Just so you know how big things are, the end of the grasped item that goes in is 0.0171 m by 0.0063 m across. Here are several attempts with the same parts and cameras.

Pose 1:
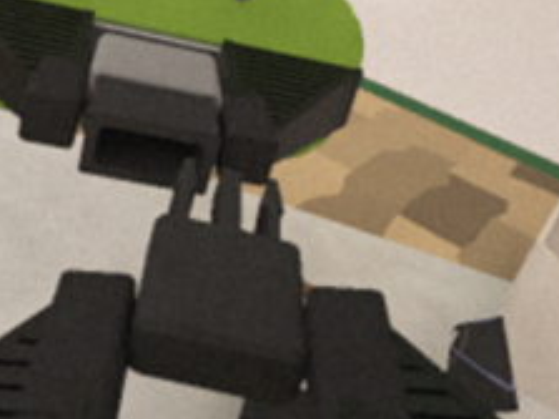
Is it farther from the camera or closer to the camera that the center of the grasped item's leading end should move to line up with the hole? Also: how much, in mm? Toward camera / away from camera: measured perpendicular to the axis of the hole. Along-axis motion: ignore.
2.7 mm closer

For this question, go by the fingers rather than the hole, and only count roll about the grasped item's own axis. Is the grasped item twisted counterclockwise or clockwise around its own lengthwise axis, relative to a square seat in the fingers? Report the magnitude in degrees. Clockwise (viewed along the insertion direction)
12° clockwise

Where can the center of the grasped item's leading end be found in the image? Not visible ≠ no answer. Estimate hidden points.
(227, 184)

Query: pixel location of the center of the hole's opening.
(148, 154)

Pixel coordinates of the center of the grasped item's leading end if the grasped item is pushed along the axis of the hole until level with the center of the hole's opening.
(223, 164)

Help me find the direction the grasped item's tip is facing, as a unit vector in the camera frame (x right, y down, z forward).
[0.06, -0.49, 0.87]

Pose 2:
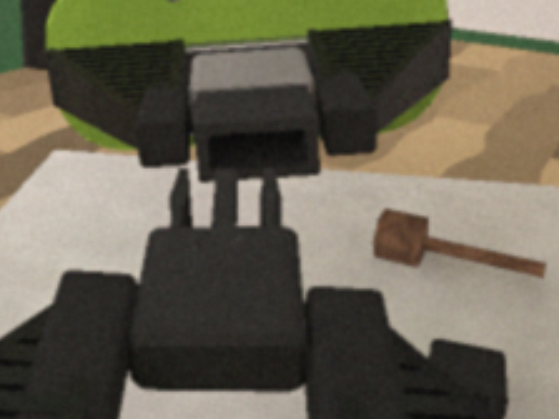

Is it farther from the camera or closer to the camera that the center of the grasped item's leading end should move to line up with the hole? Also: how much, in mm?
1.3 mm farther

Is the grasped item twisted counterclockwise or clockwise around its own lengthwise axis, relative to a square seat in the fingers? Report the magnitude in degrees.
5° counterclockwise

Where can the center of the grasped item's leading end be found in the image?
(227, 184)

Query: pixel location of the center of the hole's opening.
(257, 150)

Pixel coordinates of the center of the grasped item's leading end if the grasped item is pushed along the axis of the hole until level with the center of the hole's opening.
(226, 145)

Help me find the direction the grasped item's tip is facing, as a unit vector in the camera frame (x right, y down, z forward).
[0.06, -0.49, 0.87]

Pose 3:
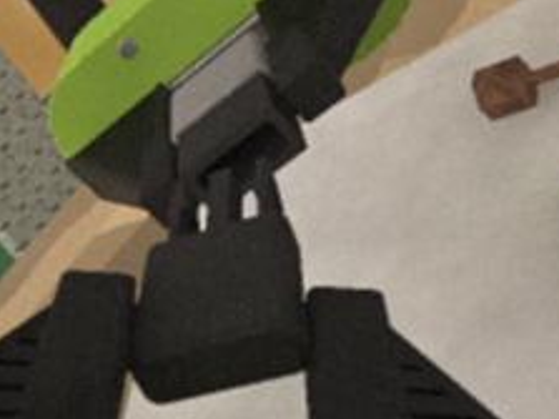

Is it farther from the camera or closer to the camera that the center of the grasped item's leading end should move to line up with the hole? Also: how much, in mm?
5.0 mm farther

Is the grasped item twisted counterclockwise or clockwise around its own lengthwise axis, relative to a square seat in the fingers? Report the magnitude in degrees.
23° counterclockwise

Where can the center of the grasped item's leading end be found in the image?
(227, 184)

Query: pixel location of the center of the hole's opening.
(242, 162)

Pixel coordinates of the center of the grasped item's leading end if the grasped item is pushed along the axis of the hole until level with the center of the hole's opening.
(222, 139)

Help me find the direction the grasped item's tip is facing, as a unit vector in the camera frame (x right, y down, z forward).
[0.06, -0.49, 0.87]

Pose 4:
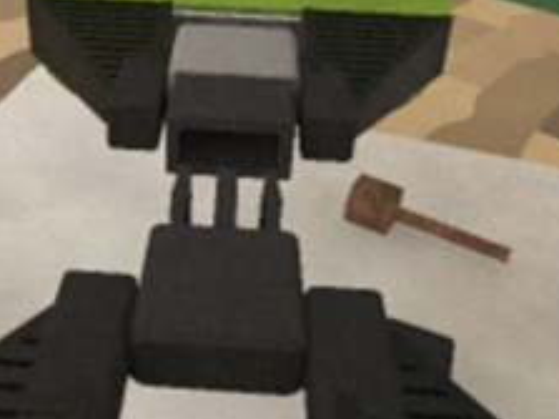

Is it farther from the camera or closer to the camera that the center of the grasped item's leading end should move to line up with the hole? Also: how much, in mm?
0.0 mm

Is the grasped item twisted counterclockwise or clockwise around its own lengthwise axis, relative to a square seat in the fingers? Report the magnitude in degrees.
0°

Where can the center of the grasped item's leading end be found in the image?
(227, 184)

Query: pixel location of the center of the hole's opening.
(229, 149)

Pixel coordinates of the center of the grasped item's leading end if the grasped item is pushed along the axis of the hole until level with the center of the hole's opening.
(229, 149)

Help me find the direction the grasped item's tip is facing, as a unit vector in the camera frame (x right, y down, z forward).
[0.06, -0.49, 0.87]

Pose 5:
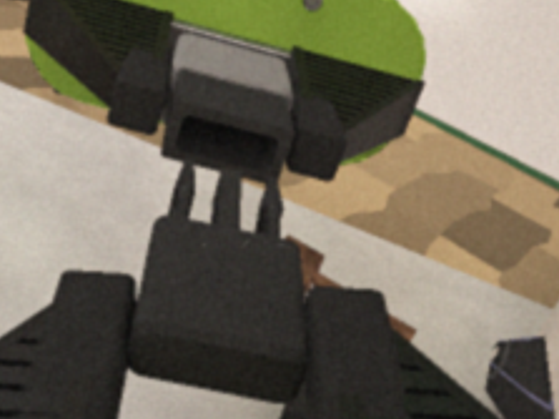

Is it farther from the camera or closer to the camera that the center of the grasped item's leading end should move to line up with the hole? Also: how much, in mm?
0.1 mm farther

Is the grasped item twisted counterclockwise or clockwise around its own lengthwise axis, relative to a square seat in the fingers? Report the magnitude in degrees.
10° clockwise

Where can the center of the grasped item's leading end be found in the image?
(227, 184)

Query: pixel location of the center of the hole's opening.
(226, 144)

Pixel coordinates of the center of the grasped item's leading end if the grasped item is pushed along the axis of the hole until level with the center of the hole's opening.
(226, 143)

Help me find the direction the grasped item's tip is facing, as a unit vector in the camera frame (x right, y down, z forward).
[0.06, -0.49, 0.87]

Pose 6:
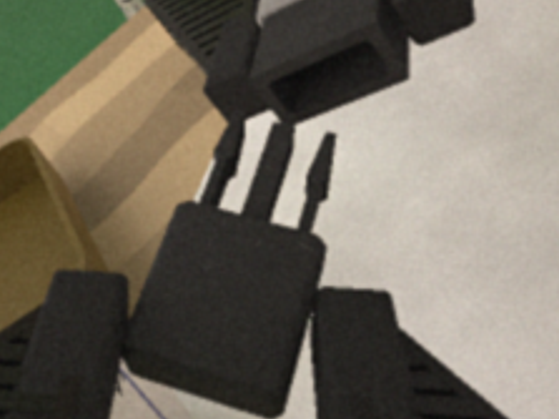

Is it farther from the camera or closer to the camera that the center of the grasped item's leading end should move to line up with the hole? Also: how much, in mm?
3.5 mm closer

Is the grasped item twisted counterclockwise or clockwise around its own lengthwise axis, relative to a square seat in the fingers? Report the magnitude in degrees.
3° counterclockwise

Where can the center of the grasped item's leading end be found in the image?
(284, 133)

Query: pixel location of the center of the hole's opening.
(327, 78)

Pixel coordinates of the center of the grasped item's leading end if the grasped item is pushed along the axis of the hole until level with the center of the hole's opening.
(291, 91)

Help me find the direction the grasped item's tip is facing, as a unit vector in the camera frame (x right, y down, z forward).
[0.32, -0.78, 0.54]

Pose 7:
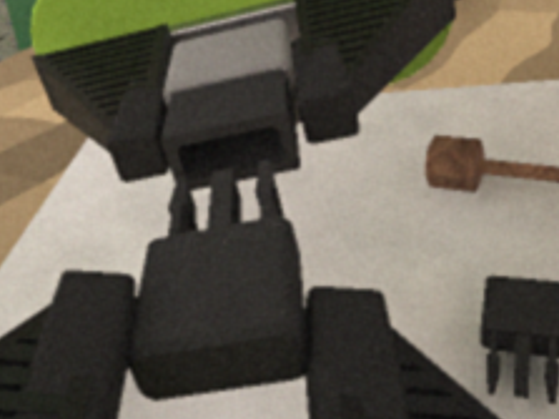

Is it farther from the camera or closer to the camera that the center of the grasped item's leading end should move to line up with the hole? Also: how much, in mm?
0.3 mm farther

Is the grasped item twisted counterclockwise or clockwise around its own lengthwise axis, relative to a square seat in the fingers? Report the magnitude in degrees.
17° counterclockwise

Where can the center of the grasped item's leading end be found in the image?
(227, 184)

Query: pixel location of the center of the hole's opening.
(231, 153)

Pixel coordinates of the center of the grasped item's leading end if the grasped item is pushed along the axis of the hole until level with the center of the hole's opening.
(229, 152)

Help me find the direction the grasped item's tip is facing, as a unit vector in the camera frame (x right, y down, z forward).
[0.06, -0.49, 0.87]
